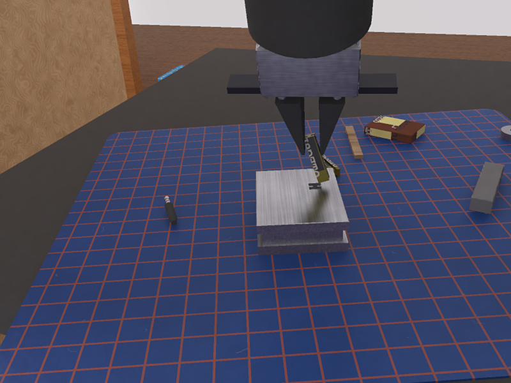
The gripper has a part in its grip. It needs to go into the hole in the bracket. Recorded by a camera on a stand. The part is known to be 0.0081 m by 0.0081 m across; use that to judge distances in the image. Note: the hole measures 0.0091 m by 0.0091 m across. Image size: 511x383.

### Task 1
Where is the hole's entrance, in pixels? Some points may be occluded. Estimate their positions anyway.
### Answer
(315, 186)
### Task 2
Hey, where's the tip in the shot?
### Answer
(324, 179)
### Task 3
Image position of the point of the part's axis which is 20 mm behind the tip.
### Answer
(315, 155)
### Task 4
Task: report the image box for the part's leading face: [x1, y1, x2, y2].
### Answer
[318, 176, 329, 183]
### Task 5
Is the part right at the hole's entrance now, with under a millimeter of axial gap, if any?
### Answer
No
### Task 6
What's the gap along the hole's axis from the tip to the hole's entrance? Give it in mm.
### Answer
5 mm
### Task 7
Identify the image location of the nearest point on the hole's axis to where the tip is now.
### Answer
(315, 179)
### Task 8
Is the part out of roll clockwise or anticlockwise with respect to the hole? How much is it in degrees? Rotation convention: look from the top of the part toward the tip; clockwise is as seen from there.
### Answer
Hard to tell from this view: somewhere between 43° clockwise and 1° clockwise. A closer look or another angle would help.
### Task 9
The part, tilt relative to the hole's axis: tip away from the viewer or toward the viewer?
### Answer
Toward
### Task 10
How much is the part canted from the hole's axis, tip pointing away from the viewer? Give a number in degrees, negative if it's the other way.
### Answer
-8
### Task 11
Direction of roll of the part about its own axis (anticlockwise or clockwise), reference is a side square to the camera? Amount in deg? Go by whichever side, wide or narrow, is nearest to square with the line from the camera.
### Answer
Unclear from this view: probably between 44° clockwise and 2° clockwise. A closer look or another angle would help.
